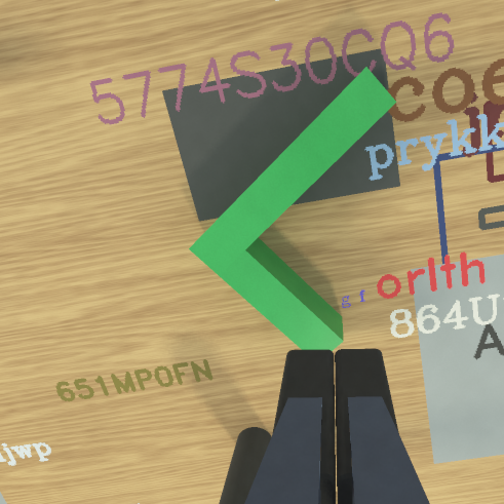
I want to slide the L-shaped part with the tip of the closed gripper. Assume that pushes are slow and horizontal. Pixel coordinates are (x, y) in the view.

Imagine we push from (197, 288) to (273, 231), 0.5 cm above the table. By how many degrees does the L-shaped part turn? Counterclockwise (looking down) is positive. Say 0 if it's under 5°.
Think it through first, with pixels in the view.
In the view, it goes mostly right.
The center of mass is at (287, 224). Projected to the push's height, it's at (289, 219).
The push's line passes through the center of mass.
Pushing right, through the center of mass, slides it with almost no turn.
Answer: 0
